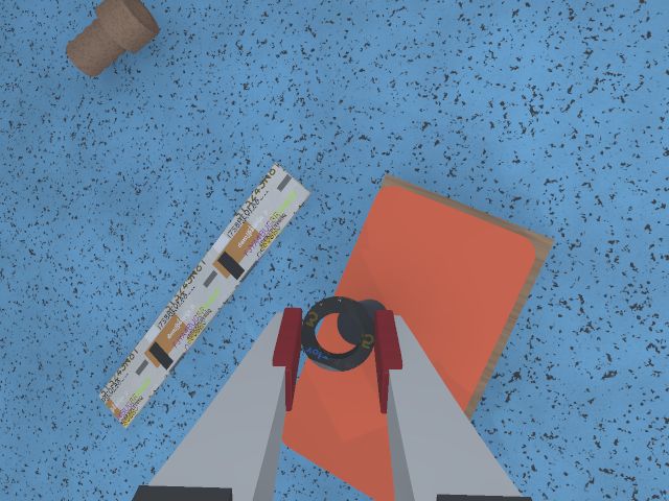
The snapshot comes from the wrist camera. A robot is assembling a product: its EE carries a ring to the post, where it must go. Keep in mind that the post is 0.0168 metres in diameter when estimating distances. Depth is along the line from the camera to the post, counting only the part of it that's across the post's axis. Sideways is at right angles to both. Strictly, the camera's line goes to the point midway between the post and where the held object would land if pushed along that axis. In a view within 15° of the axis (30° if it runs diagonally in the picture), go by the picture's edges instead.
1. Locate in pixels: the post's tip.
(355, 324)

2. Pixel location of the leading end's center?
(338, 331)

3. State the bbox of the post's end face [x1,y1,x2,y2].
[340, 307, 372, 340]

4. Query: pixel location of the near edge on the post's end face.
(370, 318)

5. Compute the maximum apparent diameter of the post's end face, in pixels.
33

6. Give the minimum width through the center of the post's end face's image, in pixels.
31

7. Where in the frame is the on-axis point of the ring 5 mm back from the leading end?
(338, 335)

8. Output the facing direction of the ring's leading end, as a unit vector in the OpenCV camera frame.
[0.01, -0.15, 0.99]

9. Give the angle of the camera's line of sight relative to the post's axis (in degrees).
18

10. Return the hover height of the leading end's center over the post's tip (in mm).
8.2

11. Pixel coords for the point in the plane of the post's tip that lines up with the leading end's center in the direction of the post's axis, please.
(344, 328)

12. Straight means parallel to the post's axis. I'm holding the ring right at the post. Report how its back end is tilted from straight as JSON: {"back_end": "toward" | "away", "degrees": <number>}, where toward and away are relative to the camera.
{"back_end": "toward", "degrees": 13}

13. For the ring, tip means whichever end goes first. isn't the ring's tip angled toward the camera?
no

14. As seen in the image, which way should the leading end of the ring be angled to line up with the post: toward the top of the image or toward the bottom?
bottom

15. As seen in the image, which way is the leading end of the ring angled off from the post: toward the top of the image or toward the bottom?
top

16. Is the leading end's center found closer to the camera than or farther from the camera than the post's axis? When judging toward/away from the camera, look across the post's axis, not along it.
farther

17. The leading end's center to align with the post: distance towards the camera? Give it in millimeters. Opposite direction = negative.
+4.9

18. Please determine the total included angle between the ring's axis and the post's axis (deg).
20
